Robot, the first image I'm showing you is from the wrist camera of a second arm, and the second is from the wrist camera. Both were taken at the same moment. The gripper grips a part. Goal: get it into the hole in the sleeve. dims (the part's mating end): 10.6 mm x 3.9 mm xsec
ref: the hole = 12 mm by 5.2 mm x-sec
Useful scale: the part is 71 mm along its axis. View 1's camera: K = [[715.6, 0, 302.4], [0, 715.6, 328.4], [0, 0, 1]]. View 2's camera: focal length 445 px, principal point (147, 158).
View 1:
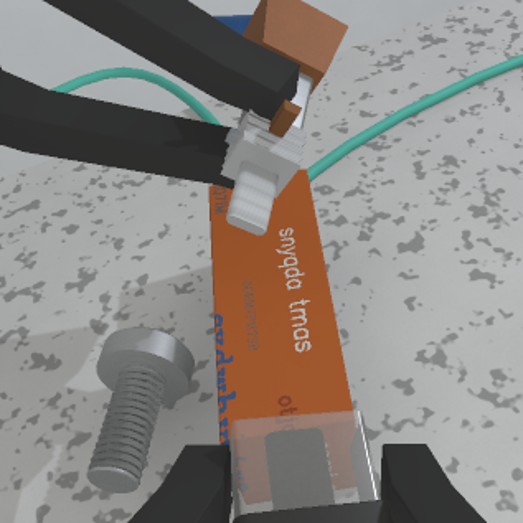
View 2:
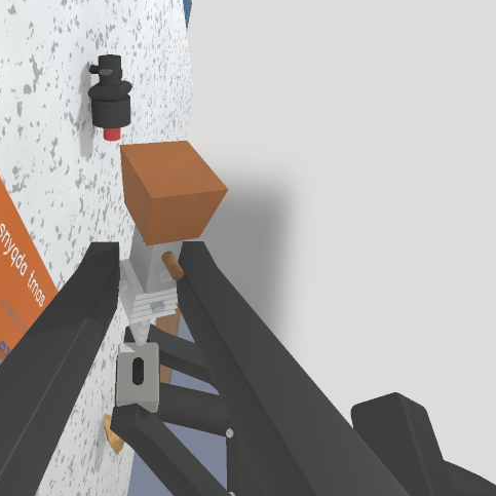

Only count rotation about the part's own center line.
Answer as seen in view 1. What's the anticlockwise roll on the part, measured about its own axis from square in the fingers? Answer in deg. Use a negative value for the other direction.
-20.6

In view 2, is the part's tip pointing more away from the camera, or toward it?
away

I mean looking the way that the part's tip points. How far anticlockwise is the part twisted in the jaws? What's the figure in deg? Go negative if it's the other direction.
20.6

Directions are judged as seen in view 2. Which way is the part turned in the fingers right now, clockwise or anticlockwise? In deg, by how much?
anticlockwise, 20.6°
